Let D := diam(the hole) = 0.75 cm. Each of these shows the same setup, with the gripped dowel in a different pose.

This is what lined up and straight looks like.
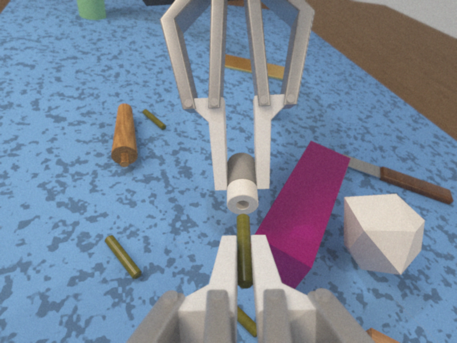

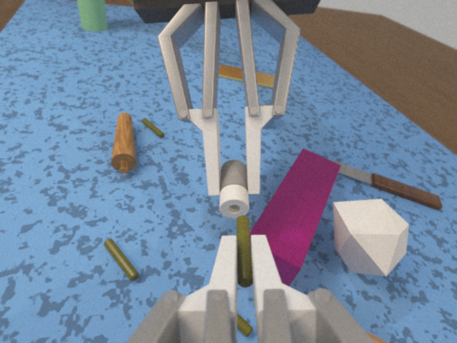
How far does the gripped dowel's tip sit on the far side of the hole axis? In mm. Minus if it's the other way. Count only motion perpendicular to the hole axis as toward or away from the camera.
-7.0

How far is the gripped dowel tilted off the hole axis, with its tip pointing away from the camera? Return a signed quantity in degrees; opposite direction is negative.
3
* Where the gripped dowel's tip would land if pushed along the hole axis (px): (242, 201)

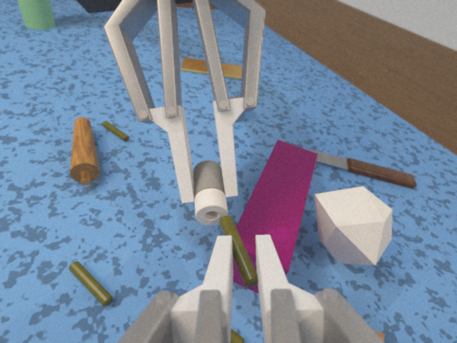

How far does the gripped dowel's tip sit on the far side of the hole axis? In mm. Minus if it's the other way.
1.6
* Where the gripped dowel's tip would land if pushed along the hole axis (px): (224, 216)

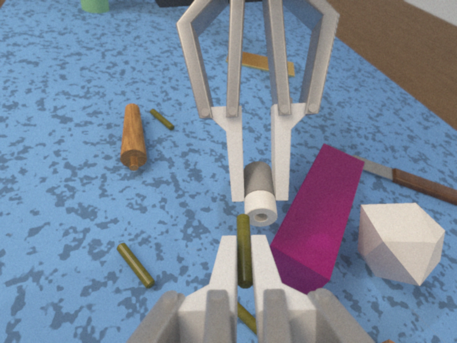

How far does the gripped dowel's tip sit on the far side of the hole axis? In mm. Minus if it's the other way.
-2.4

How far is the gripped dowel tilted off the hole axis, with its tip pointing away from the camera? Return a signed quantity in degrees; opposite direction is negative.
2
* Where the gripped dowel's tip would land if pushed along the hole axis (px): (242, 216)

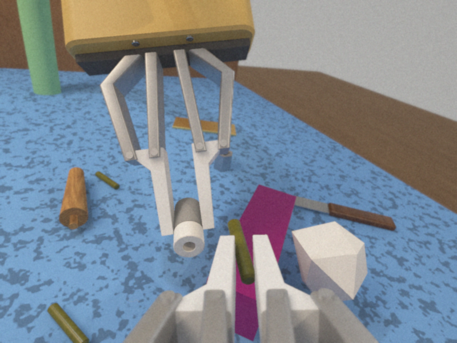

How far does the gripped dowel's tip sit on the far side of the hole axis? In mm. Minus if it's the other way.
-14.5

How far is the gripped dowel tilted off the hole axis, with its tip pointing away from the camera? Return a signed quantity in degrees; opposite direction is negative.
0
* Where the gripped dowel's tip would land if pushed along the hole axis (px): (233, 221)

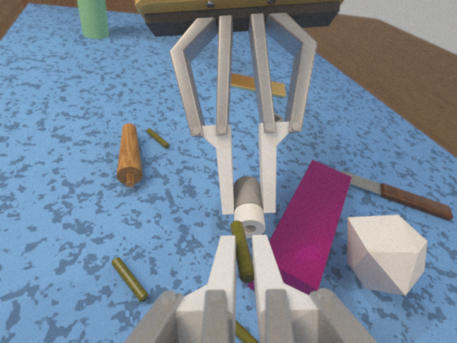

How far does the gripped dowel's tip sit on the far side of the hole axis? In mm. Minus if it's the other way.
-6.9

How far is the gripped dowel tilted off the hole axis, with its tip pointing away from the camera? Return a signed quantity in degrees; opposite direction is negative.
14
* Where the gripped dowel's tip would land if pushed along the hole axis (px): (236, 222)

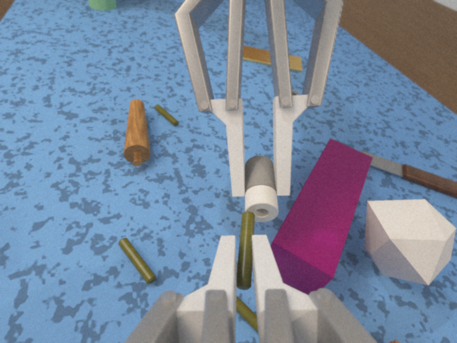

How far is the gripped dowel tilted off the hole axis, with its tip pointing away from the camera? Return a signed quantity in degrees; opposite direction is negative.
-5
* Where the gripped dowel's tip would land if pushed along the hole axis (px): (248, 213)

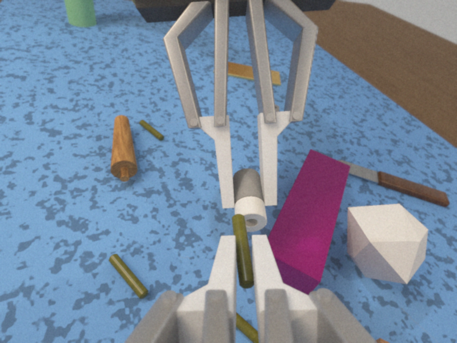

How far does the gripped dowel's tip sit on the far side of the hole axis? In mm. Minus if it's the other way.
-7.6
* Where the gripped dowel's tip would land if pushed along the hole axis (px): (237, 216)
